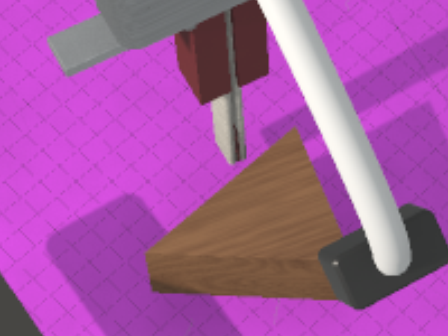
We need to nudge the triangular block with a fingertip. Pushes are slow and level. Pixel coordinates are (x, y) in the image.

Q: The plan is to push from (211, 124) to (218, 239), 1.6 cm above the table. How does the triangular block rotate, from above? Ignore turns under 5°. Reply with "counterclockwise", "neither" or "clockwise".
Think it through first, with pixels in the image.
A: In the image, it goes mostly down.
The center of mass is at (266, 233).
The push's line passes left of the center of mass.
Pushing down, left of the center of mass, turns it counterclockwise.
Answer: counterclockwise
